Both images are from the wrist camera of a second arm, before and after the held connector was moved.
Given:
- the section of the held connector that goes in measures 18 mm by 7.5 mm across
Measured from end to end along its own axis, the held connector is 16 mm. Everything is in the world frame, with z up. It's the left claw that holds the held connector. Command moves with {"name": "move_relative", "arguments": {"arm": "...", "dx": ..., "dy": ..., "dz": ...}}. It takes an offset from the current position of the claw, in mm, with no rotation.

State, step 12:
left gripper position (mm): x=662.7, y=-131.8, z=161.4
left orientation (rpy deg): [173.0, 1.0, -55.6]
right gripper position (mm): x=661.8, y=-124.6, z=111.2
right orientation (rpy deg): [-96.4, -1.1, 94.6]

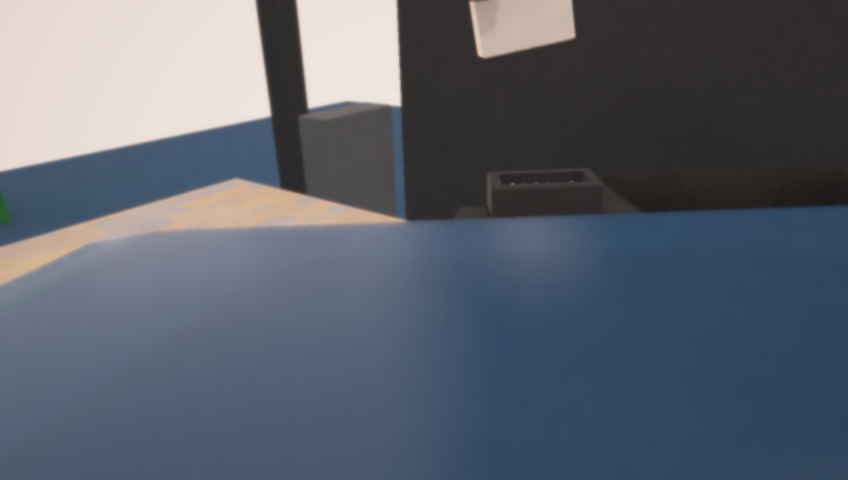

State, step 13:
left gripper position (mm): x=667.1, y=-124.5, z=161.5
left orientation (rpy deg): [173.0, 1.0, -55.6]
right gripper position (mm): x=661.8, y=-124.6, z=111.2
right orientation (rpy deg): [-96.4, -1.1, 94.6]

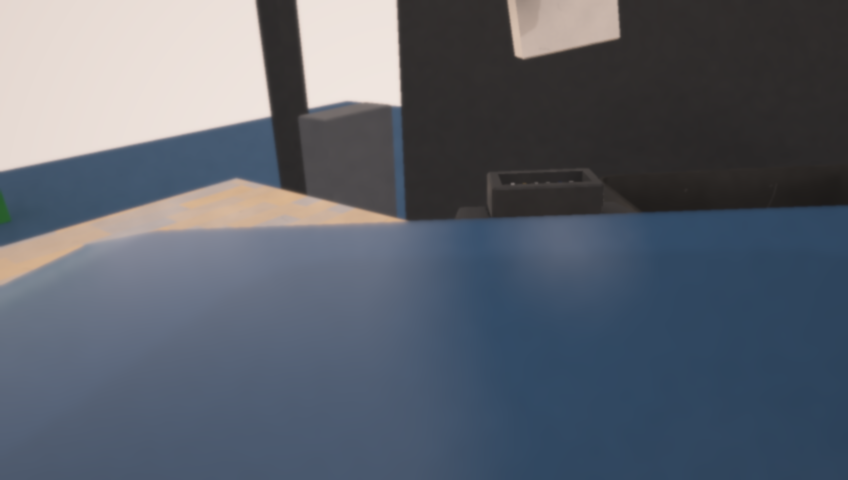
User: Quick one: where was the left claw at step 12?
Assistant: x=662.7, y=-131.8, z=161.4
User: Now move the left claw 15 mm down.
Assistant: {"name": "move_relative", "arguments": {"arm": "left", "dx": 0.0, "dy": 0.0, "dz": -15.0}}
